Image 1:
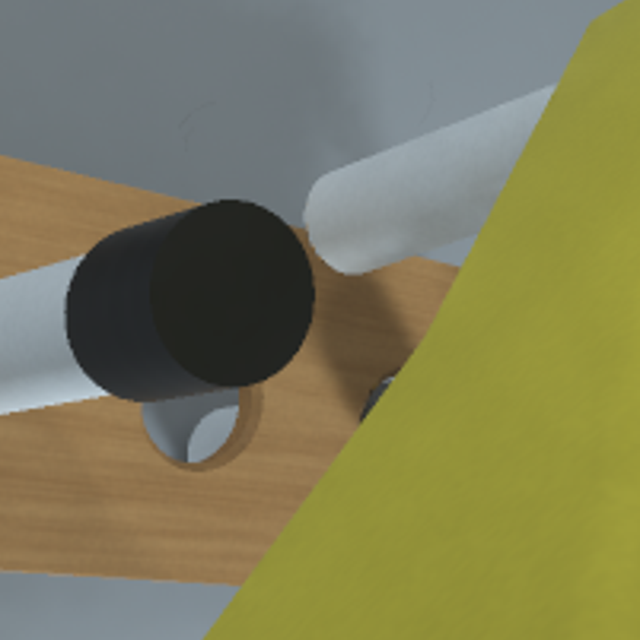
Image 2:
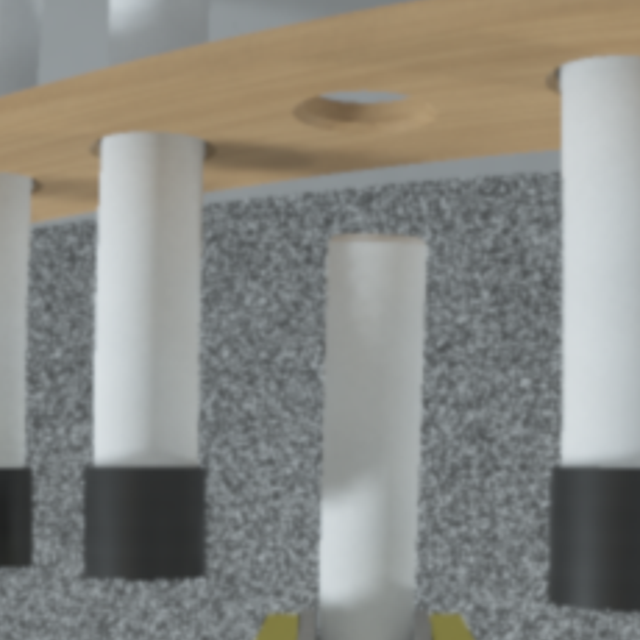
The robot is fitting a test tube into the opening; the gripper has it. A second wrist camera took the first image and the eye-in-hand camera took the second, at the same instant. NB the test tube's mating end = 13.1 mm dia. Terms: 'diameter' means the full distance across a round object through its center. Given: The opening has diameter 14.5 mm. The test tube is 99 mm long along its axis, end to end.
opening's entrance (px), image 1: (202, 399)
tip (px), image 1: (342, 224)
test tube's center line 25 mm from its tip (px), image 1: (488, 170)
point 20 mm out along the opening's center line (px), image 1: (301, 382)
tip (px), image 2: (377, 237)
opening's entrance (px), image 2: (364, 113)
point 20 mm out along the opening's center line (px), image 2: (362, 281)
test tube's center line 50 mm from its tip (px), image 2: (366, 603)
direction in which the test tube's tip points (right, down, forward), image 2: [0.03, -0.97, -0.24]
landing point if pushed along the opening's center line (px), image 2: (378, 165)
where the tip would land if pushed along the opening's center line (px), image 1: (295, 236)
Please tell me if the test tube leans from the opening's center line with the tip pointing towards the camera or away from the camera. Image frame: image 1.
towards
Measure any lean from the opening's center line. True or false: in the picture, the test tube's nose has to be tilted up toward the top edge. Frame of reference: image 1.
True
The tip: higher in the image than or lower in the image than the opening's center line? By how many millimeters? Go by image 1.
higher, 17 mm
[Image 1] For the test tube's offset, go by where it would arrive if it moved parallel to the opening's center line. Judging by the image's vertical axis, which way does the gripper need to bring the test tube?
Down
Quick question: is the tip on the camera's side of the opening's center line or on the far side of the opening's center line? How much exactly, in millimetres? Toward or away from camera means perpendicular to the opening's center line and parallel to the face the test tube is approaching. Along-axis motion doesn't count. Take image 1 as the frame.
far side, 17 mm
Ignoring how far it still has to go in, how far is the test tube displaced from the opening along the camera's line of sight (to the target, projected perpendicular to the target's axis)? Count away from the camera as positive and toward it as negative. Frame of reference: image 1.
+17 mm
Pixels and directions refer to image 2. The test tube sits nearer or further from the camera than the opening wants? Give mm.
Further, 24 mm.
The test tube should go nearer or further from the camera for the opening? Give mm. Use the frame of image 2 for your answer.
Nearer, 24 mm.
